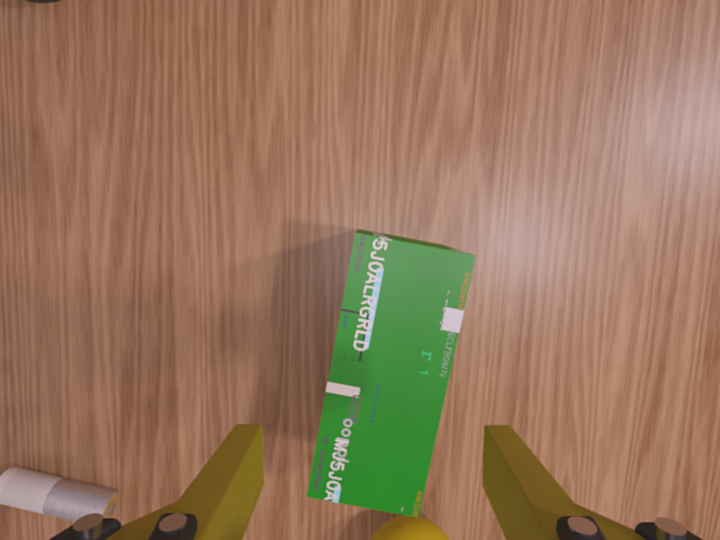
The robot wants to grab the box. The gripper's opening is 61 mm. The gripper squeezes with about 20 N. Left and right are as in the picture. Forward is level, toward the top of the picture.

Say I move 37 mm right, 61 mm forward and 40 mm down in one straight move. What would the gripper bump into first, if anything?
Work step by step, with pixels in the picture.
Path of the gripper's tip: (372, 455) to (475, 232)
Height above the table: 154 mm to 114 mm
Nothing is in the way.
Answer: Nothing
